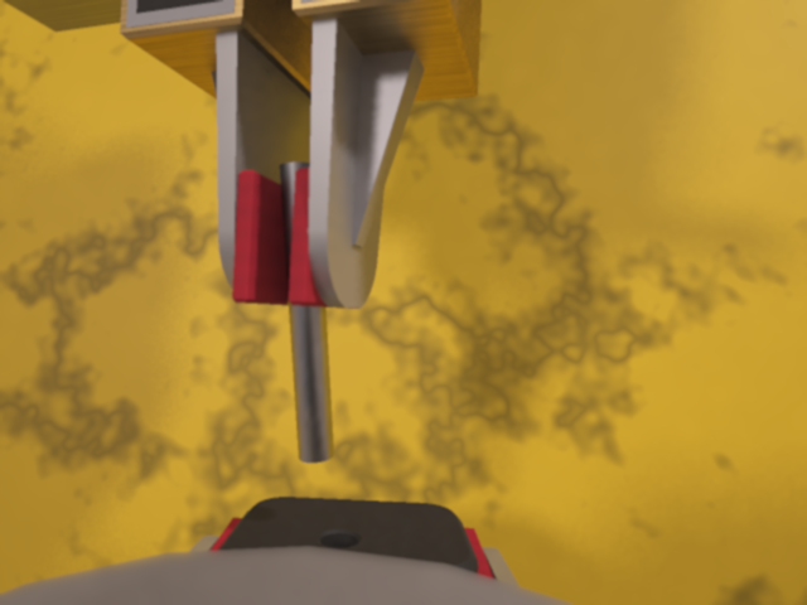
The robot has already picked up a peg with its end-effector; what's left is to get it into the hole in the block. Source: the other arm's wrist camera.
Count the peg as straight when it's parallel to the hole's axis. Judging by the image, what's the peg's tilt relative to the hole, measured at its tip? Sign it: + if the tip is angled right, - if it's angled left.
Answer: 7°

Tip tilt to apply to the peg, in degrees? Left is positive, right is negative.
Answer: +7°

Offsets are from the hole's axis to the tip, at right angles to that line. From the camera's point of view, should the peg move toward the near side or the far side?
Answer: Toward the near side.

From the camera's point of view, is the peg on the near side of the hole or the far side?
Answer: The far side.

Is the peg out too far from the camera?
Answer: Yes

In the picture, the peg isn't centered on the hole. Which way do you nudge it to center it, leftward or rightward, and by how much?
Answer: Rightward, 4 mm

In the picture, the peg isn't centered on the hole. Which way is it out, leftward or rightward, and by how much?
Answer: Leftward, 4 mm

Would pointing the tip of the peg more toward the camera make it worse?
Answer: No

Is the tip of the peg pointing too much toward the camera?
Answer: No

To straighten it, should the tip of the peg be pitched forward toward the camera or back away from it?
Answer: The tip should be pitched forward toward the camera.
